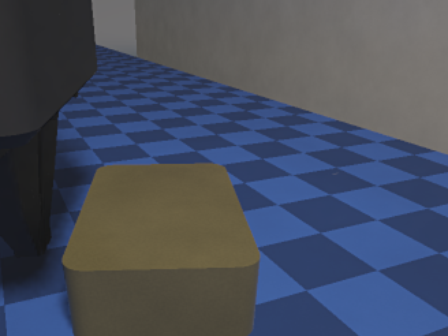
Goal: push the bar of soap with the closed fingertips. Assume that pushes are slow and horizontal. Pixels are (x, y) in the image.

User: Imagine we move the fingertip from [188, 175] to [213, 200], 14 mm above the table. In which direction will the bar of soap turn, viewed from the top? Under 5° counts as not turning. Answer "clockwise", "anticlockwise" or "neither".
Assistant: clockwise
